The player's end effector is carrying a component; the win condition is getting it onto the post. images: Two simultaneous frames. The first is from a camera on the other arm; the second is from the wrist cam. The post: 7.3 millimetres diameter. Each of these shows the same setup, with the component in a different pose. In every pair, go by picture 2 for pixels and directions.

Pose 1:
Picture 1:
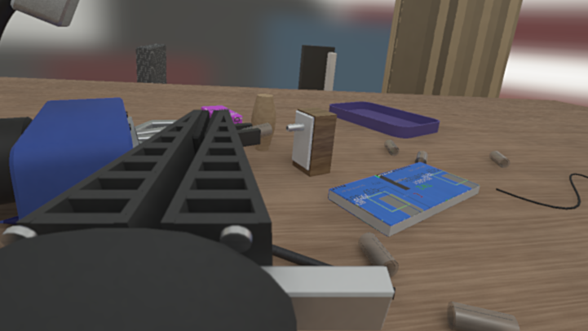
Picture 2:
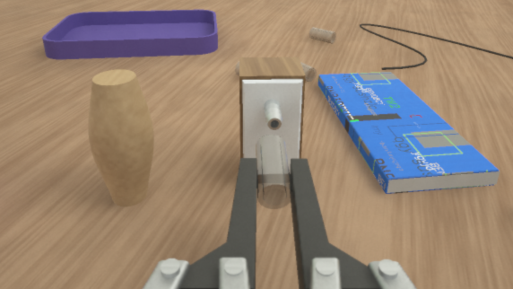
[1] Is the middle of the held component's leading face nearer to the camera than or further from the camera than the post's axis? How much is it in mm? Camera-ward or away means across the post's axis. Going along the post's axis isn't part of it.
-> 0 mm
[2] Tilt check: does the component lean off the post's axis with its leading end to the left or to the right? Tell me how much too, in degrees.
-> right, 1°
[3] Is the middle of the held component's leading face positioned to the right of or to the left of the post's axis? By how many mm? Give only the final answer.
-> left, 3 mm
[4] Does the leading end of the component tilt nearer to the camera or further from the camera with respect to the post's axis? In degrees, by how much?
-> nearer, 8°
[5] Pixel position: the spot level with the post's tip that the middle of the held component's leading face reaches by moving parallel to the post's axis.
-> x=267, y=124
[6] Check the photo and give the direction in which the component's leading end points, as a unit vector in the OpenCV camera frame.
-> [-0.04, -0.51, 0.86]

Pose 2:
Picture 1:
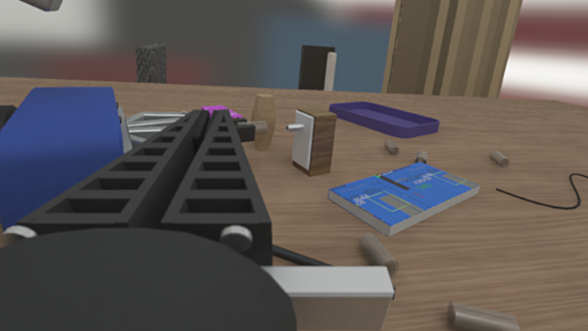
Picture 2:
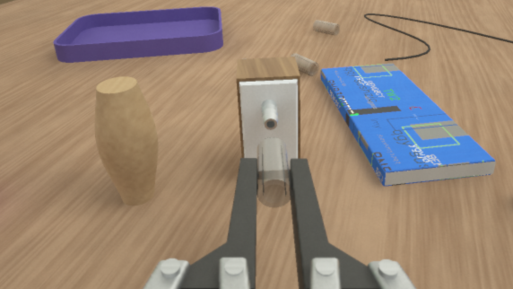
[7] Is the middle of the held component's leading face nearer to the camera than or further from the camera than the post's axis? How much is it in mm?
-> nearer, 3 mm
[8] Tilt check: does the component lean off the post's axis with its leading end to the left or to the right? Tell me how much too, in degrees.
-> right, 1°
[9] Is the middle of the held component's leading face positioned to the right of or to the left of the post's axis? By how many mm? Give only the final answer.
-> 0 mm
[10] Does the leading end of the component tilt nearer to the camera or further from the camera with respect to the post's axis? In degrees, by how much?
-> 0°
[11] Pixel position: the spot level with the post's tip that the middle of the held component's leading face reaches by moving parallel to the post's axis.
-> x=269, y=119
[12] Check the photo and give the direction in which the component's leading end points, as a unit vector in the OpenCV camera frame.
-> [-0.02, -0.40, 0.92]

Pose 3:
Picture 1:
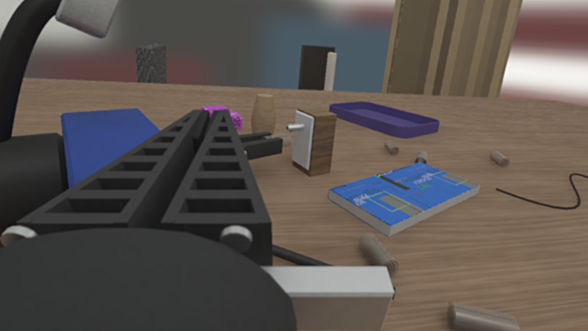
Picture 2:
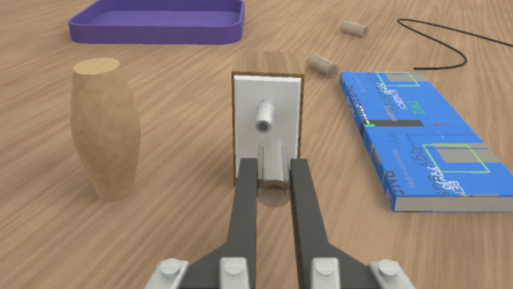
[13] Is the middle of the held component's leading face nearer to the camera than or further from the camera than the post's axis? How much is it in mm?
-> further, 9 mm
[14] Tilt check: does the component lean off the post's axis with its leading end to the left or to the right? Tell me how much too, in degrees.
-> left, 5°
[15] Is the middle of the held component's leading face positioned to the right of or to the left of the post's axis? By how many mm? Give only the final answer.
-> right, 4 mm
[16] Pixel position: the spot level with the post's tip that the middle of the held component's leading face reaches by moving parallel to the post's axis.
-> x=272, y=148
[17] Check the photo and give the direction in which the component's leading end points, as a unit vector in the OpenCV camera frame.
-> [0.00, -0.40, 0.92]

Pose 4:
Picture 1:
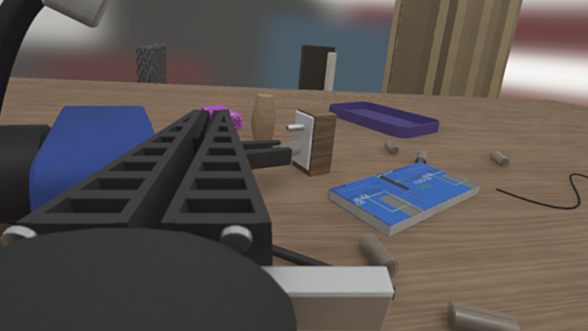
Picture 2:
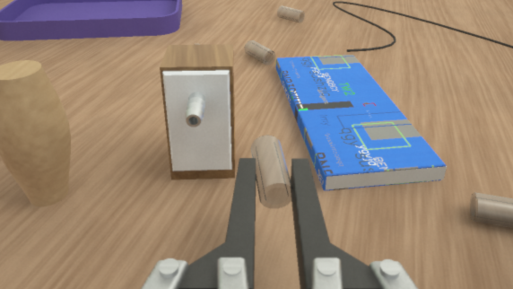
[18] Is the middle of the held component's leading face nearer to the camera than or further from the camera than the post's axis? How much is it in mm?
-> further, 7 mm
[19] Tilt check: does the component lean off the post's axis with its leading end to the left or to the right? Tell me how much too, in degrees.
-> left, 5°
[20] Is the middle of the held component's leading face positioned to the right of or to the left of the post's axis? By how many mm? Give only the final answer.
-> right, 28 mm
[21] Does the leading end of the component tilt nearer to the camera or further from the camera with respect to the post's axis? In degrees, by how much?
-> nearer, 3°
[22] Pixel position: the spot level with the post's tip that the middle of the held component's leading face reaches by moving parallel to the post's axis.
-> x=264, y=137
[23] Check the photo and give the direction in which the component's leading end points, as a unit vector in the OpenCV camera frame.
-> [-0.14, -0.48, 0.87]

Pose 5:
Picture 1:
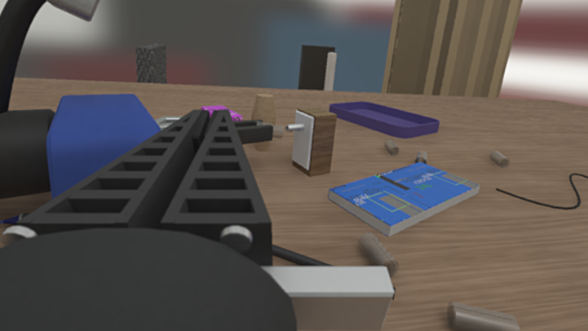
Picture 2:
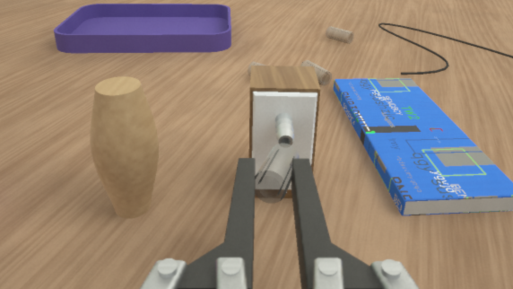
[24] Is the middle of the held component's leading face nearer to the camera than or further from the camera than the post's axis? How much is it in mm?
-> further, 4 mm
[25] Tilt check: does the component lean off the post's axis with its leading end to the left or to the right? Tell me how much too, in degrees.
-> right, 13°
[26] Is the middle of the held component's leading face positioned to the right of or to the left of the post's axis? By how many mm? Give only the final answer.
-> left, 1 mm
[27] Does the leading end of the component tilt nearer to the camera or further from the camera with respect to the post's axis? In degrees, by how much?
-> further, 14°
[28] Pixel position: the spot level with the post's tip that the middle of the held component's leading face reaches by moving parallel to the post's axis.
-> x=283, y=149
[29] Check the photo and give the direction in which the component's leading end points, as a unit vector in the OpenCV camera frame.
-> [0.24, -0.19, 0.95]

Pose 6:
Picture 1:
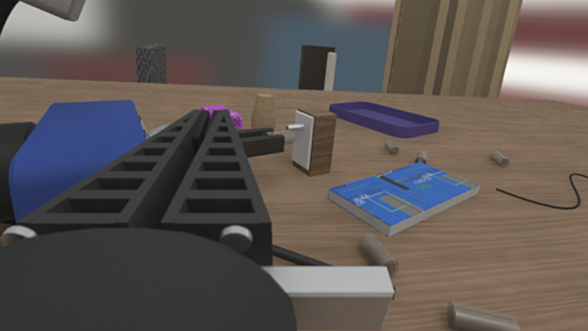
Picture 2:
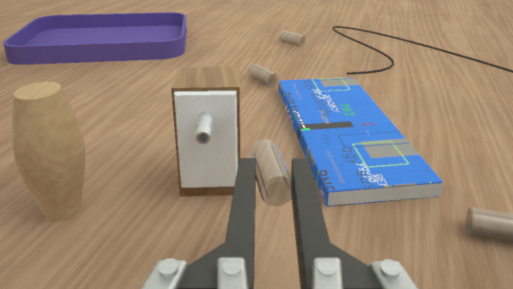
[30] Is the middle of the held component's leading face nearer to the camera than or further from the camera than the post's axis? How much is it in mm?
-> nearer, 1 mm
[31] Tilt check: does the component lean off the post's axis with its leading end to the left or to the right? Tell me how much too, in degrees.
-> left, 7°
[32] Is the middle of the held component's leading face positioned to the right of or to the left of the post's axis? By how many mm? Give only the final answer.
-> right, 24 mm
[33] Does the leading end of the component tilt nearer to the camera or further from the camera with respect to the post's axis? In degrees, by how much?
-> further, 3°
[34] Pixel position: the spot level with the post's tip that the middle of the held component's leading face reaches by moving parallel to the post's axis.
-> x=262, y=136
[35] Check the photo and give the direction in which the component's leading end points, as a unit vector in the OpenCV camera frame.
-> [-0.18, -0.32, 0.93]
